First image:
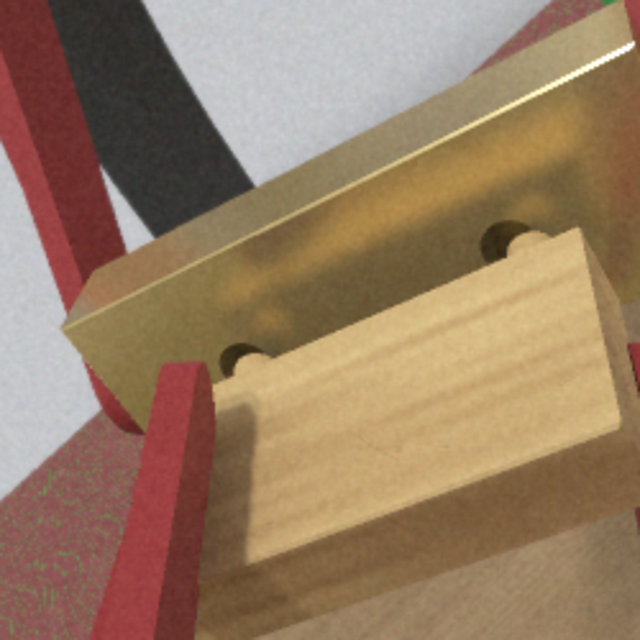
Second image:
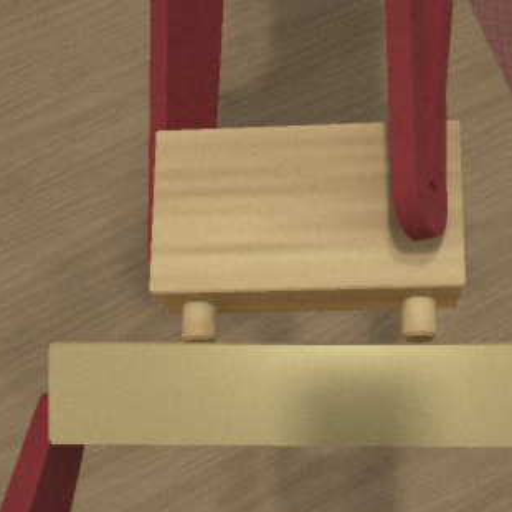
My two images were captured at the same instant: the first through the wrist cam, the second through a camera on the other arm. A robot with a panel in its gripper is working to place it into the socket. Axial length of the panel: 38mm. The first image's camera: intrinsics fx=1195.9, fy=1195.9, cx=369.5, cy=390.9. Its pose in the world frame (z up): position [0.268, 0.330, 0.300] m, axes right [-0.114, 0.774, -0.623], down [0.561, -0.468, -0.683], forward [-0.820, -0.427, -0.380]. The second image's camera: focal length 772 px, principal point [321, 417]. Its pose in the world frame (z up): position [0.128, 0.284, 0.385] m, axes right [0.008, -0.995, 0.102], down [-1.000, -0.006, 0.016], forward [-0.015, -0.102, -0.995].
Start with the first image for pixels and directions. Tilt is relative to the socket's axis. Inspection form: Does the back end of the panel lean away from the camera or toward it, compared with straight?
The back end leans 8° away from the camera.
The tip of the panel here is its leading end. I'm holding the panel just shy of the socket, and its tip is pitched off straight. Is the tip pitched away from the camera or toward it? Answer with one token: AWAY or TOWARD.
TOWARD
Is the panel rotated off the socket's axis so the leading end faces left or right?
Left
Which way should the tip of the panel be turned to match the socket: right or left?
Right
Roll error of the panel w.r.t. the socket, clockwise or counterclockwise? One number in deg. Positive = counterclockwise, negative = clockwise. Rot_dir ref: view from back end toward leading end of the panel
-1
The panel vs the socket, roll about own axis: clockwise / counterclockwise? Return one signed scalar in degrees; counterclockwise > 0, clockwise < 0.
-1
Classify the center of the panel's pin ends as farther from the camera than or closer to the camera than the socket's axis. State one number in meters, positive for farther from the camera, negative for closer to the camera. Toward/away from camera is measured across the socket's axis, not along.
-0.0014
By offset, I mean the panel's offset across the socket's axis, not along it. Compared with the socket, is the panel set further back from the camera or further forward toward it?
Further forward
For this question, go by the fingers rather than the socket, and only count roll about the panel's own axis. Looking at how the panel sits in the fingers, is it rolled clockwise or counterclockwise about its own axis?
Counterclockwise
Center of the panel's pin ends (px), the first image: [388, 310]
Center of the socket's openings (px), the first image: [370, 308]
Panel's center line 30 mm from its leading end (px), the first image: [392, 490]
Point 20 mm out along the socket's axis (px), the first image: [353, 399]
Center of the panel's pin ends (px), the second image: [308, 341]
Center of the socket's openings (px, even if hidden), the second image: [322, 352]
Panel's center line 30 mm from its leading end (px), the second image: [308, 183]
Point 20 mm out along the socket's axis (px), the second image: [323, 238]
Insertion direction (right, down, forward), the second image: [-0.01, 1.00, -0.01]
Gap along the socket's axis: 0.0020 m
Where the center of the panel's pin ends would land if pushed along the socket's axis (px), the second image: [307, 352]
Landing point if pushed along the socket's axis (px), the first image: [390, 302]
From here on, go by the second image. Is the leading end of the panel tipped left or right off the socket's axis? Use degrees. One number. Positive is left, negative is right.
0
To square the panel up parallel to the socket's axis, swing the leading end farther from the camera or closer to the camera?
Farther
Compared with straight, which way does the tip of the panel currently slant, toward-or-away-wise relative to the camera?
Toward the camera
